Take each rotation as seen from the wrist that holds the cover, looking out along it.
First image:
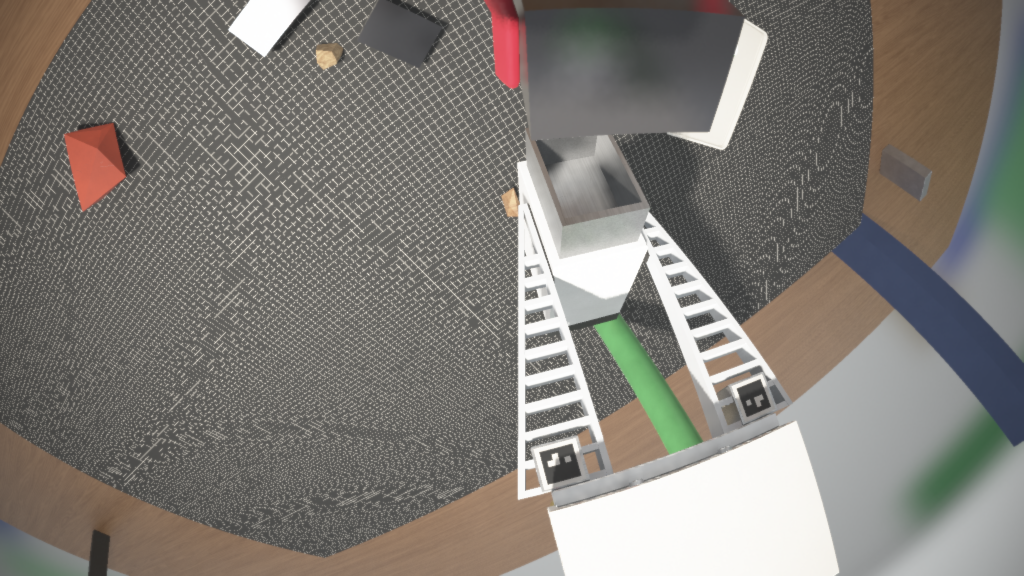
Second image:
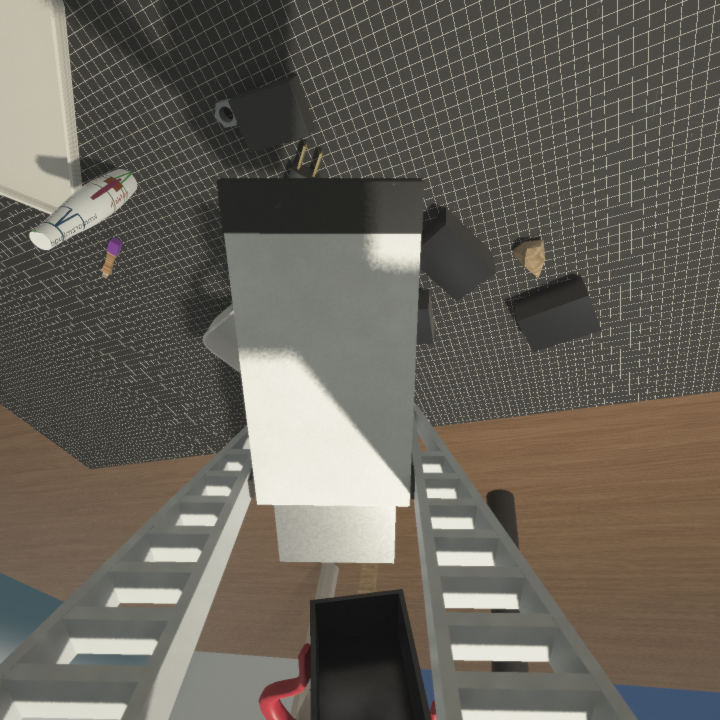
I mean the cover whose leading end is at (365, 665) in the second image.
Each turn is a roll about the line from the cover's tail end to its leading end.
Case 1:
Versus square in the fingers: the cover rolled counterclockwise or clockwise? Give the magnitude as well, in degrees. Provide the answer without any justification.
Clockwise, 30.1 deg
